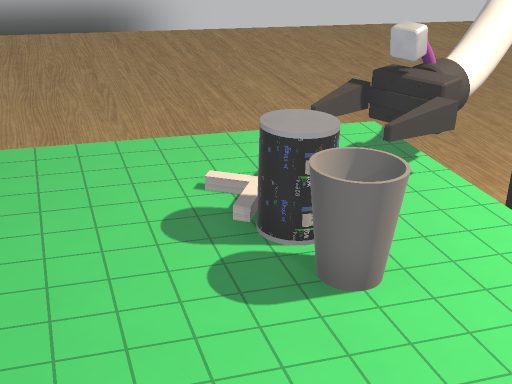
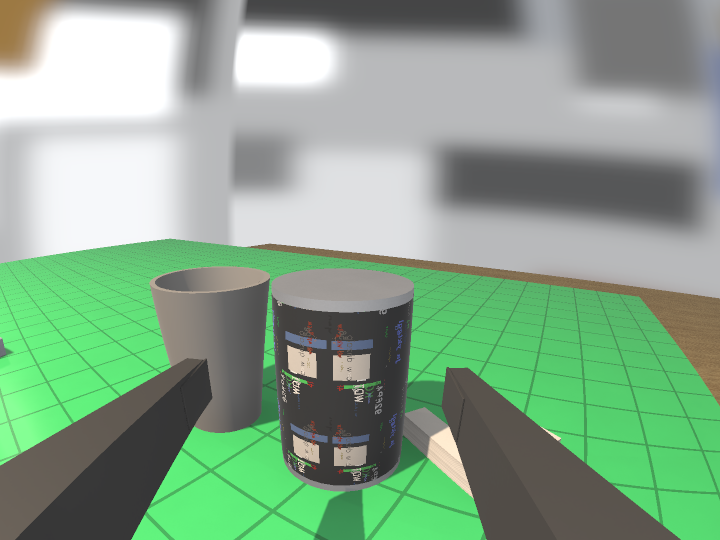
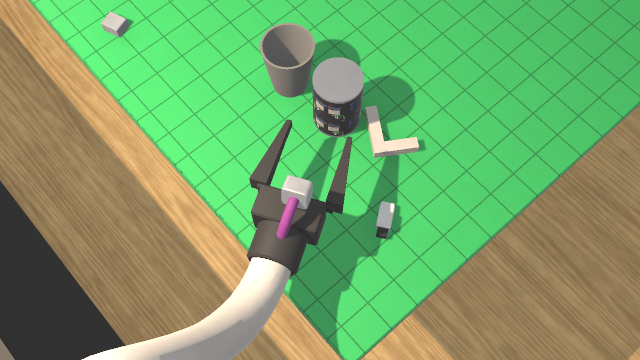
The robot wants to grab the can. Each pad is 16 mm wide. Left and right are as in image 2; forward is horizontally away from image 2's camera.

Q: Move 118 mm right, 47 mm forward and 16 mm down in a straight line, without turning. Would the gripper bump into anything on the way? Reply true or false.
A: false
